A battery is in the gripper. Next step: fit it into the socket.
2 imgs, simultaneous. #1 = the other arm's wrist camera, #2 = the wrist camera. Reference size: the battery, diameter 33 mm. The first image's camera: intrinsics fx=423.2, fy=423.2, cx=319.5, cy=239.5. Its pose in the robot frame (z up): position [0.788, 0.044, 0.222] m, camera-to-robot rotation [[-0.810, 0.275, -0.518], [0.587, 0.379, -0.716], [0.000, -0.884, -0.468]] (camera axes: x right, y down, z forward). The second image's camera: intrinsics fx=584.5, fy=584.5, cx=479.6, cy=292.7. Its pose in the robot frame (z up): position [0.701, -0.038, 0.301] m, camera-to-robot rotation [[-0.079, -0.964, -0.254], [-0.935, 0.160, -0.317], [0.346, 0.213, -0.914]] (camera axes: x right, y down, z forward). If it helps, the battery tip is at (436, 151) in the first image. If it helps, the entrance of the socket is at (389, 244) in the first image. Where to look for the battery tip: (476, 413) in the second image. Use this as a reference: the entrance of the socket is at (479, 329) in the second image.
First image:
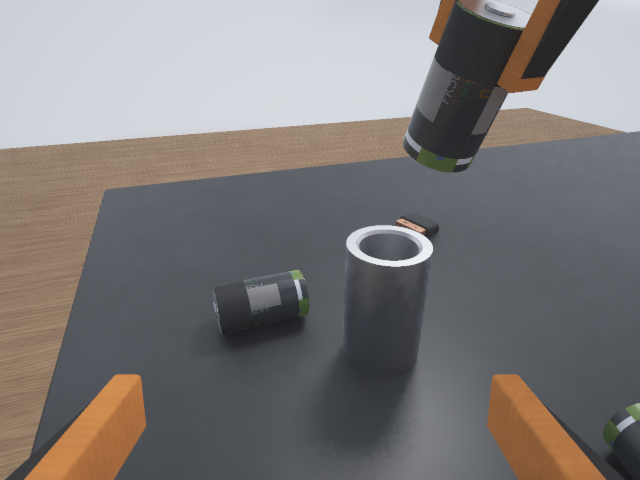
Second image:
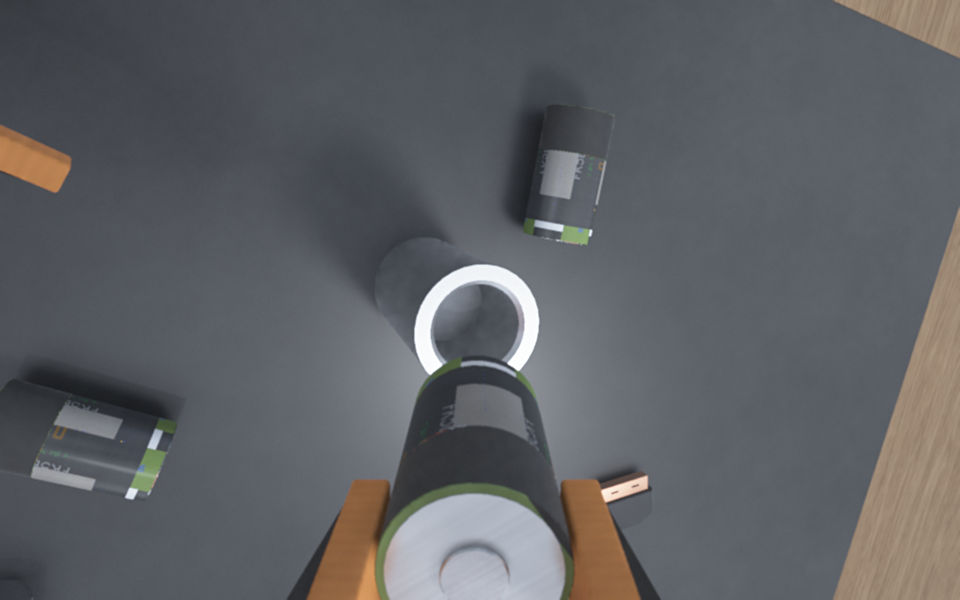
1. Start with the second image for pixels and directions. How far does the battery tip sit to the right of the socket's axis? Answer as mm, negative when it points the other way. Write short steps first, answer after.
Tip at (476, 413), socket at (479, 329)
Gap along the axis ≈ 57.9 mm
Pushed straight in, it lands at (421, 348)
Its miss has a component of 58.3 px left
Scale that way ≈ 2.66 px/mm
Offset = 58.3 / 2.66 = 21.9 mm
Answer: -21.9

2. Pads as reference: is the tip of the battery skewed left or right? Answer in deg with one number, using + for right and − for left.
0

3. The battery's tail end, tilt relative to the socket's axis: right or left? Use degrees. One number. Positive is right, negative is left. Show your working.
Tip at (476, 413)
50 mm back along its center line: (475, 532)
If it were straight, that would be at (567, 520)
The difference has a component of 88.0 px left
At about 5.08 px/mm, that's 88.0 / 5.08 = 17.3 mm
Its tail end leans asin(17.3 / 50) = 20° that way, so its tip points right
Answer: -20

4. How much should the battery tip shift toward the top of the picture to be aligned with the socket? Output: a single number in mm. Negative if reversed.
4.7
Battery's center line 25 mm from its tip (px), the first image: (458, 102)
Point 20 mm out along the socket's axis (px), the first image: (391, 211)
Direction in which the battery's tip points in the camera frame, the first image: [-0.18, 0.69, 0.70]
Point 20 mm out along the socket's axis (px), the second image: (499, 345)
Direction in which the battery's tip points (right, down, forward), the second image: [0.00, -0.23, 0.97]
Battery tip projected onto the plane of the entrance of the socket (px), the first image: (422, 258)

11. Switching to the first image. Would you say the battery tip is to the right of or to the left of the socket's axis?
Right
